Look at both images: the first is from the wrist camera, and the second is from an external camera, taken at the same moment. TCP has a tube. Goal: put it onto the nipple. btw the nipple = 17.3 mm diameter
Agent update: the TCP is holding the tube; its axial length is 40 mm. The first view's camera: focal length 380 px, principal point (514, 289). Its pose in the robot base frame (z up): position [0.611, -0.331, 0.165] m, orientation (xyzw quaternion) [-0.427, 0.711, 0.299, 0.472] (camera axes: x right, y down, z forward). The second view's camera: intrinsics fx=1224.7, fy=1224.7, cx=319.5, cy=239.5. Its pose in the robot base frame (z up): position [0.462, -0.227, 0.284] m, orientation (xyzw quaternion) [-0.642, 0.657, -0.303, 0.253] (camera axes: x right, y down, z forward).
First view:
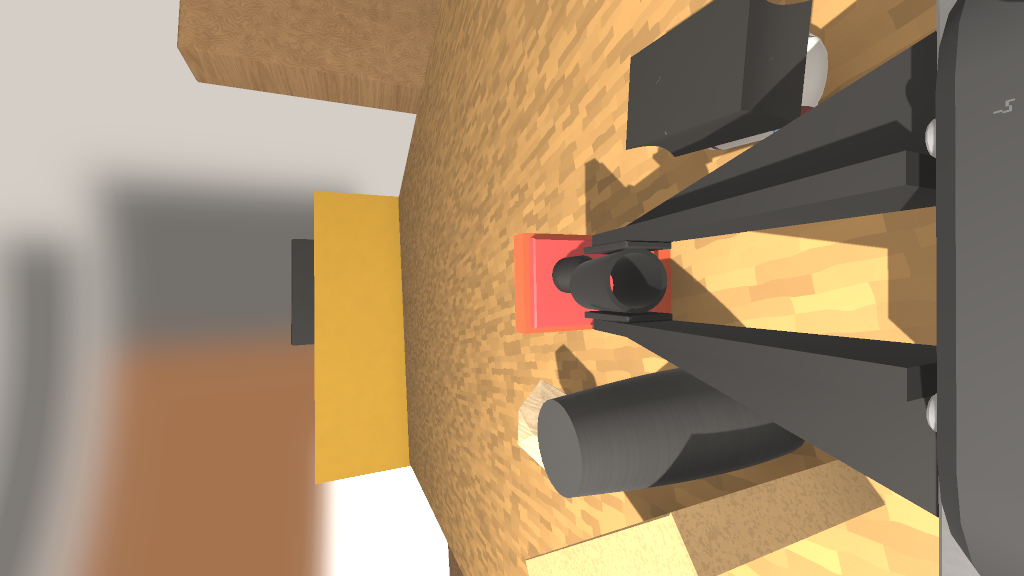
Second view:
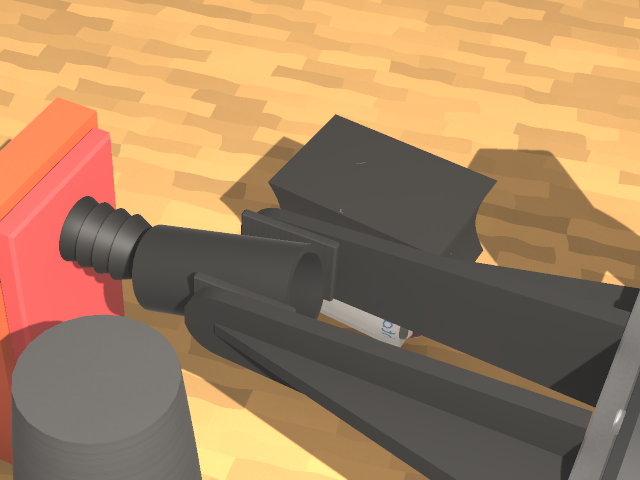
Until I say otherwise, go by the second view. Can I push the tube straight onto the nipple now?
No. Swing the tube's rear end 10.8° down in the image and 9.6° away from the camera, pivoting on its leading end. Shift the tube 2.2 mm up in the image and 4.8 mm away from the camera. Then guide it straight on.
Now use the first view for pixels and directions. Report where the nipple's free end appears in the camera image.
(589, 274)
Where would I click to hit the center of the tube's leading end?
(593, 284)
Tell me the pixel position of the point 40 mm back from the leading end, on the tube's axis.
(635, 280)
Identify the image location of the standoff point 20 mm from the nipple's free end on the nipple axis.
(617, 272)
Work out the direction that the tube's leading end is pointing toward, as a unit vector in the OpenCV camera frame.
[-0.14, 0.03, 0.99]
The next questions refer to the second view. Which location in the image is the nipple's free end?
(142, 252)
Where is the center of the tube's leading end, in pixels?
(155, 267)
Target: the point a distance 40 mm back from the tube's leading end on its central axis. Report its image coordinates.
(304, 289)
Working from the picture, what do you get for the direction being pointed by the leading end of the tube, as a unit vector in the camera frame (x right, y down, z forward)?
[-0.91, -0.12, 0.40]
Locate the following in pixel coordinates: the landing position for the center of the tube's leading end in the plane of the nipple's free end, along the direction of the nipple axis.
(132, 258)
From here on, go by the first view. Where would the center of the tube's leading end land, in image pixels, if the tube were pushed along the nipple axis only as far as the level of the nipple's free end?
(584, 285)
